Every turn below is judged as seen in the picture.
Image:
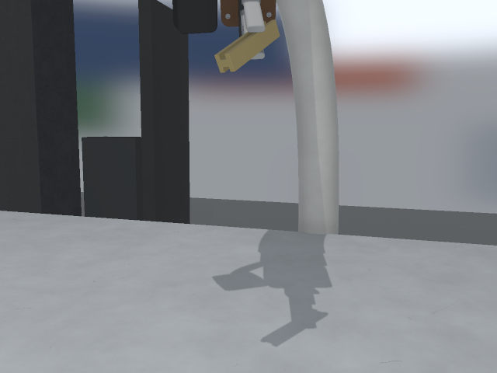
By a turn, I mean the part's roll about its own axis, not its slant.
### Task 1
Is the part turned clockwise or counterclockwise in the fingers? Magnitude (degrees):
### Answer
20° counterclockwise
